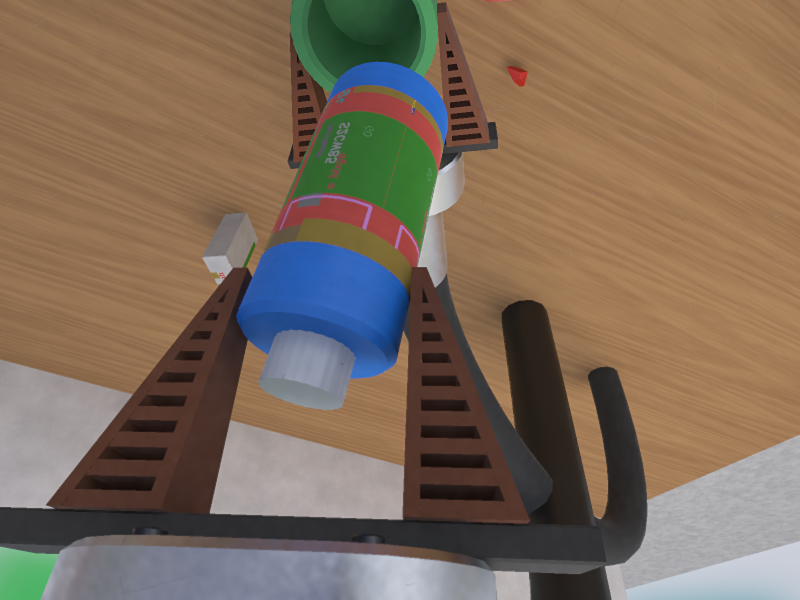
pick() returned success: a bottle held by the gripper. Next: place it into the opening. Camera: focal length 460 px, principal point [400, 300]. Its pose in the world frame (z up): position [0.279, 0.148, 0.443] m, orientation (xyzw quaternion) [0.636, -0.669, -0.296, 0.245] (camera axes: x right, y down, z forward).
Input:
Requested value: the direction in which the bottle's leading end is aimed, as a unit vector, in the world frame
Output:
[0.25, -0.17, -0.95]

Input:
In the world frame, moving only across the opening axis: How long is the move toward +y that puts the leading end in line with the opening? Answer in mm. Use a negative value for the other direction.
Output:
12.7

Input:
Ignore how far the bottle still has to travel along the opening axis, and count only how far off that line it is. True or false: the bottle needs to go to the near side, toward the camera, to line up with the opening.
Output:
True

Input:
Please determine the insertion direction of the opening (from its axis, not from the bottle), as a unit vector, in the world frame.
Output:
[0.15, 0.00, -0.99]

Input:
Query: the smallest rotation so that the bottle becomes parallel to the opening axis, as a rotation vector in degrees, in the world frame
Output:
[10, 6, 1]

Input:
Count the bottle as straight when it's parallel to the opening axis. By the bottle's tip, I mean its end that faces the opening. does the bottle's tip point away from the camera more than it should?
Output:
no

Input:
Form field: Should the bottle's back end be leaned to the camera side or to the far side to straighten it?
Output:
The back end should be leaned 8° to the camera side.
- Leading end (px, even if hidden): [389, 115]
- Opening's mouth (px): [364, 36]
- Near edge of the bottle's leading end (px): [397, 66]
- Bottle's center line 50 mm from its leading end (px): [353, 228]
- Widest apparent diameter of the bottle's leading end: 110 px
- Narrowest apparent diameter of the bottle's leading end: 88 px
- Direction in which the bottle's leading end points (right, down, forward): [0.20, -0.85, 0.49]
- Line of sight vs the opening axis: 25°
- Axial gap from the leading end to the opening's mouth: 51.0 mm
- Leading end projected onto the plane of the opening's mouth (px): [396, 44]
